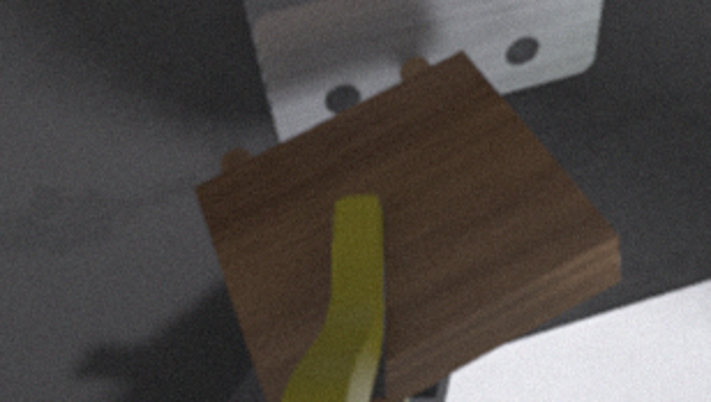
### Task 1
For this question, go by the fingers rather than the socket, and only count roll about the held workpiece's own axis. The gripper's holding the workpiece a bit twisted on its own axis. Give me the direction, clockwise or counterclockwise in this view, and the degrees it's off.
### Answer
Counterclockwise, 5°
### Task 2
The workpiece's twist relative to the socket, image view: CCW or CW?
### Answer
CCW
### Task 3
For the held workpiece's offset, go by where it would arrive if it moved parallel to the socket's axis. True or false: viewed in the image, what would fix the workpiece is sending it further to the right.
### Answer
True
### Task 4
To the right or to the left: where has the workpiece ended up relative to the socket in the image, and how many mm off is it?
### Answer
To the left, 21.5 mm
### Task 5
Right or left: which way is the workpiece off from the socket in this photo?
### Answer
It's off to the left.
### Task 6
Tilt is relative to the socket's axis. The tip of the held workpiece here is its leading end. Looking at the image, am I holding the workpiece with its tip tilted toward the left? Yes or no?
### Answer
Yes
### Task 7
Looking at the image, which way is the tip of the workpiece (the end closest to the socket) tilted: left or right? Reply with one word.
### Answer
left
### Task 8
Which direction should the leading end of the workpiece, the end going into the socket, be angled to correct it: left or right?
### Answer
right
